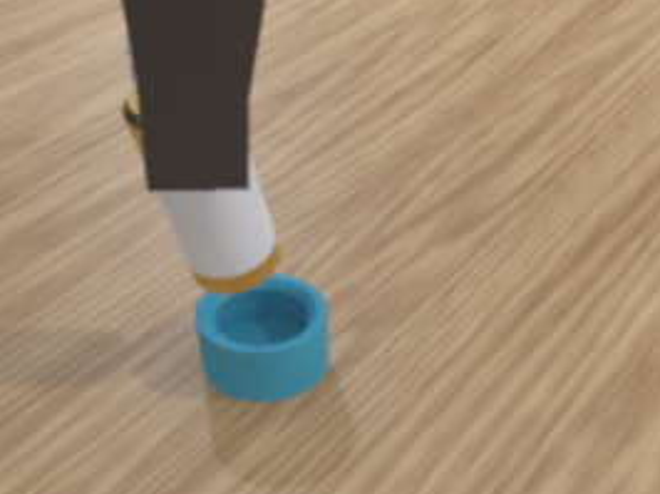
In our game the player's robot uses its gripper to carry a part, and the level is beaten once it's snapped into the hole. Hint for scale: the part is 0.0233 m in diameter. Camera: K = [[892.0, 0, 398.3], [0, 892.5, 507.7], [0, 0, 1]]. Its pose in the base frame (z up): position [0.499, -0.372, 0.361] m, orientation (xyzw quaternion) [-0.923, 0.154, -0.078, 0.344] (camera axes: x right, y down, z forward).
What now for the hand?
Swing the part's top 11° right and 8° away from the camera, pivoting on its bottom. Shift the part 5 mm right and 2 mm away from the camera. Then slide it straight in.
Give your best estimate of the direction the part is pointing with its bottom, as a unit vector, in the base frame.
[0.21, 0.10, -0.97]
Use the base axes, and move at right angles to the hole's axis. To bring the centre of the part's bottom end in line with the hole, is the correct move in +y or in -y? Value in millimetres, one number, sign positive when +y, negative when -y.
1
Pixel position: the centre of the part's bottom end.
[238, 267]
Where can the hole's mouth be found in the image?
[261, 311]
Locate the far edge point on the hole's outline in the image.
[258, 283]
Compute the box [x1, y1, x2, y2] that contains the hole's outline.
[213, 283, 309, 340]
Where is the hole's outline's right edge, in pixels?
[309, 307]
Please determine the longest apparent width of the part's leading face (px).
74 px
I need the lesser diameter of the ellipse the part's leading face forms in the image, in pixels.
50 px
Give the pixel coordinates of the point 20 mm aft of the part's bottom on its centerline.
[214, 204]
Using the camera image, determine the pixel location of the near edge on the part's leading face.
[241, 292]
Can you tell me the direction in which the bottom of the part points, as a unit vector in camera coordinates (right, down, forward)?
[0.13, 0.52, 0.84]
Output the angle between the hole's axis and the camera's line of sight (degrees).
54°
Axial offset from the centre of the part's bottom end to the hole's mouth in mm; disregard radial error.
16 mm
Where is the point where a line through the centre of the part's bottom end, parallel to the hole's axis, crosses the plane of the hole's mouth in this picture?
[243, 317]
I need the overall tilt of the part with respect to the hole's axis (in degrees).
13°
